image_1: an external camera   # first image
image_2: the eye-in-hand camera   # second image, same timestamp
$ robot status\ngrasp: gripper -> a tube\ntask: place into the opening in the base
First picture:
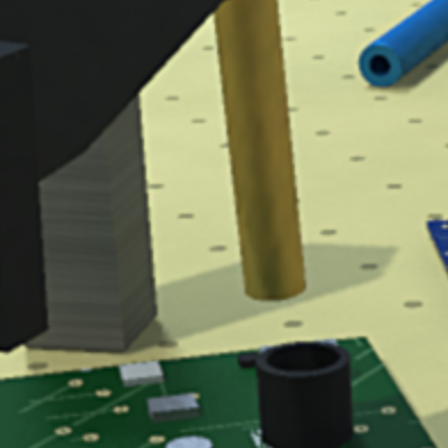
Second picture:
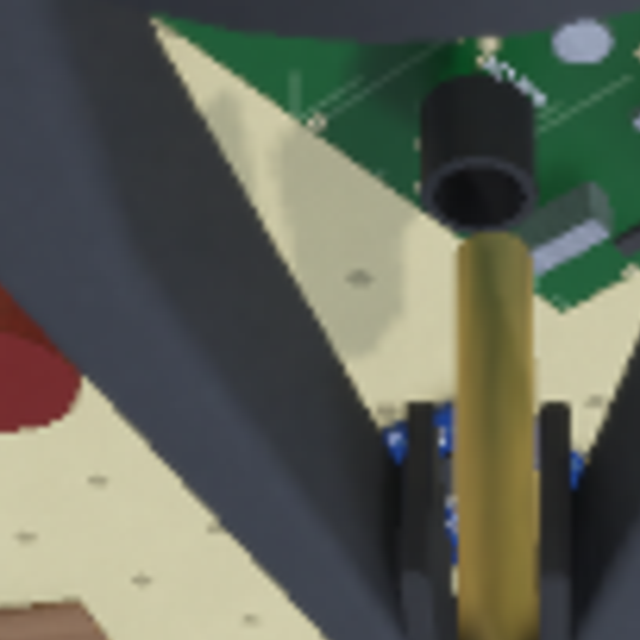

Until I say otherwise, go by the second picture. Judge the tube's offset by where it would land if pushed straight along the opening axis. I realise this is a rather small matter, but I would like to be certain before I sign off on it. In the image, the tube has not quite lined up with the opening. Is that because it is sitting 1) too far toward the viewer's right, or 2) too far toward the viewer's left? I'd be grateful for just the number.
1
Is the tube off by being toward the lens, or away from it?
Toward the lens, 3.8 mm.
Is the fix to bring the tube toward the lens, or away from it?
Away from the lens, 3.8 mm.
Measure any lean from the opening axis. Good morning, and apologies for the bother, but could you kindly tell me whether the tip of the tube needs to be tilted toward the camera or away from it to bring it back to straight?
Toward
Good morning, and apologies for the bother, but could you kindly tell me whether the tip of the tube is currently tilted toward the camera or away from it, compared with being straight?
Away
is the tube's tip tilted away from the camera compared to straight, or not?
yes
